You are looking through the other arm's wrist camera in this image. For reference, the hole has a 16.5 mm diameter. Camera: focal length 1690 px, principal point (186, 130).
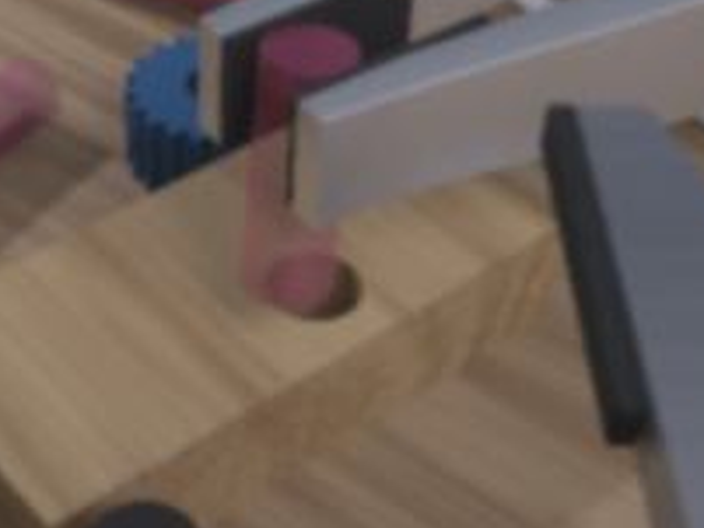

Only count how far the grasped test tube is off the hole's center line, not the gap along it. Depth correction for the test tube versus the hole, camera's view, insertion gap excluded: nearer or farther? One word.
farther

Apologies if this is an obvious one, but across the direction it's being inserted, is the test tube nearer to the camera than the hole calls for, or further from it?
nearer

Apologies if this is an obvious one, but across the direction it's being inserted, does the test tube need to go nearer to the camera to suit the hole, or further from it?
further

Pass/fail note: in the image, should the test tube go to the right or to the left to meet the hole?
To the right

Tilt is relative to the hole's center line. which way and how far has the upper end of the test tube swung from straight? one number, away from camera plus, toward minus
+5°

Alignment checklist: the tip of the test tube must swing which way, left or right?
right
